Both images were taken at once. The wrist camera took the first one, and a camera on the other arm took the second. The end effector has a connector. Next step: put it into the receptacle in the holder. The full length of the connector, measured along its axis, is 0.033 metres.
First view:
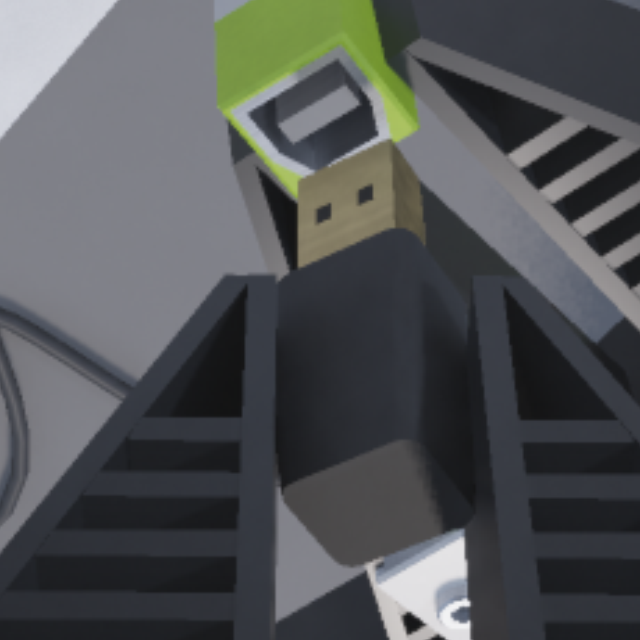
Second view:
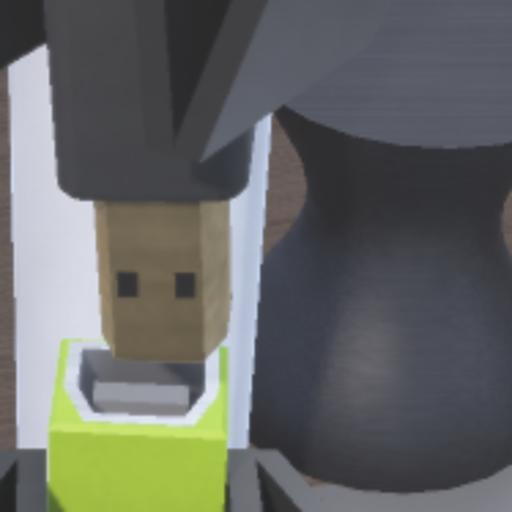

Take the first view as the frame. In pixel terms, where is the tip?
[367, 189]
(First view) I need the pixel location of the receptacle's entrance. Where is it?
[319, 120]
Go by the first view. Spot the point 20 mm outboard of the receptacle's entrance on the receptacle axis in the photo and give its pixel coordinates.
[335, 278]
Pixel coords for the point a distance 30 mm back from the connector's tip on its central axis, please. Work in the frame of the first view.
[377, 476]
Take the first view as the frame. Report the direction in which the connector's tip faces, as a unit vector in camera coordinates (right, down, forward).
[0.00, -0.65, 0.76]
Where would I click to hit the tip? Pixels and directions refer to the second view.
[165, 331]
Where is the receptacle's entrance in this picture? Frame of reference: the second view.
[141, 383]
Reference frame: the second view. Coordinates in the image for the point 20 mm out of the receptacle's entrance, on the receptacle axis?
[150, 110]
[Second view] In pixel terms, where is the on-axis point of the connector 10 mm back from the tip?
[159, 192]
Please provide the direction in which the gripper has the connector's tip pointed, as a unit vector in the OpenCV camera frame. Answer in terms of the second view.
[0.06, 0.82, 0.57]
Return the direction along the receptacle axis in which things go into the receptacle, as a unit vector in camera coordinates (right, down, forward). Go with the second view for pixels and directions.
[-0.01, 0.83, 0.56]
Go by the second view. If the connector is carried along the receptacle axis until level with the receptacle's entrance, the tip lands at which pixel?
[162, 415]
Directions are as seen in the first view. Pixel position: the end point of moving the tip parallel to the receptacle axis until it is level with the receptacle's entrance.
[361, 142]
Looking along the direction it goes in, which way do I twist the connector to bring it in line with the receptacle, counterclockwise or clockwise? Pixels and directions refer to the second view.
Twist it 3° counterclockwise.
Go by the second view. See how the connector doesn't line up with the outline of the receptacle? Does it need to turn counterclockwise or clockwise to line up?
counterclockwise
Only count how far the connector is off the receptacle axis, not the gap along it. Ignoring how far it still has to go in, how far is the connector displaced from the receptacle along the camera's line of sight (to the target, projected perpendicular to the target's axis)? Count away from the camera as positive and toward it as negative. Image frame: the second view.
-3.7 mm
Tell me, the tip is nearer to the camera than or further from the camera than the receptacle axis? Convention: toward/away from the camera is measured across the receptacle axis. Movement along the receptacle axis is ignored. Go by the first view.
further
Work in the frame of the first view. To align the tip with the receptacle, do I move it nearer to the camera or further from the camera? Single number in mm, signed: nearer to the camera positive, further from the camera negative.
2.5
